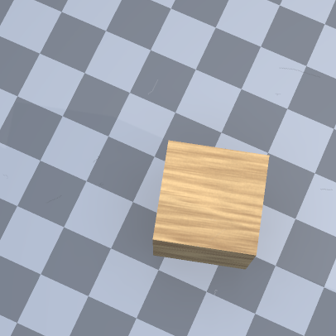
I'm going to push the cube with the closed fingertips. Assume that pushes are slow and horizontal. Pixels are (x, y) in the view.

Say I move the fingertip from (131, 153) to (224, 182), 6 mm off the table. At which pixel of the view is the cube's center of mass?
(208, 207)

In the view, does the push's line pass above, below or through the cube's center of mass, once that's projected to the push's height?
Above it

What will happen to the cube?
It slides, and turns clockwise by about 50° (seen from above).
